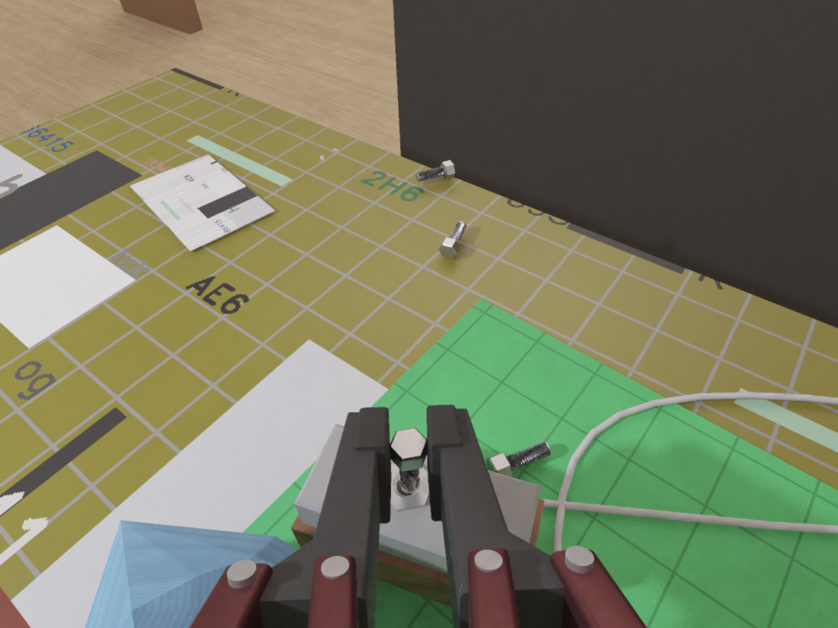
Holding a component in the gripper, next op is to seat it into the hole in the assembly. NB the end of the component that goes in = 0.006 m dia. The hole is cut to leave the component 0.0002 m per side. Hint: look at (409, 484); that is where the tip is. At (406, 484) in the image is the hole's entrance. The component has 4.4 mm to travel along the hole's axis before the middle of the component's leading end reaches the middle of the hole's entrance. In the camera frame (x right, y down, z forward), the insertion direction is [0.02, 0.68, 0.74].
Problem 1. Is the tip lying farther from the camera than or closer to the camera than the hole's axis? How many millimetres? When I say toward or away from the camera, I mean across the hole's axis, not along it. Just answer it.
2 mm closer

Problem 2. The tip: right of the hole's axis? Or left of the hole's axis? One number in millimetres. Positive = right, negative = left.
1

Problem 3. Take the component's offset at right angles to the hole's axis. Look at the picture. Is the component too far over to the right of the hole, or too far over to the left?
right

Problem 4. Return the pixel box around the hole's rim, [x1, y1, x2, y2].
[396, 474, 416, 494]

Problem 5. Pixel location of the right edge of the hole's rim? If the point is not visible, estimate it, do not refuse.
(416, 483)

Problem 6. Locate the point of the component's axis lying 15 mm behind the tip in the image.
(409, 459)

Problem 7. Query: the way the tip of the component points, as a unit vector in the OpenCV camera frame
[0.00, 0.68, 0.74]

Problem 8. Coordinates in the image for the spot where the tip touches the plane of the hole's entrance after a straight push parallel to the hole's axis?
(410, 490)

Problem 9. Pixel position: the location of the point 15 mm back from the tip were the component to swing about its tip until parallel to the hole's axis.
(408, 459)
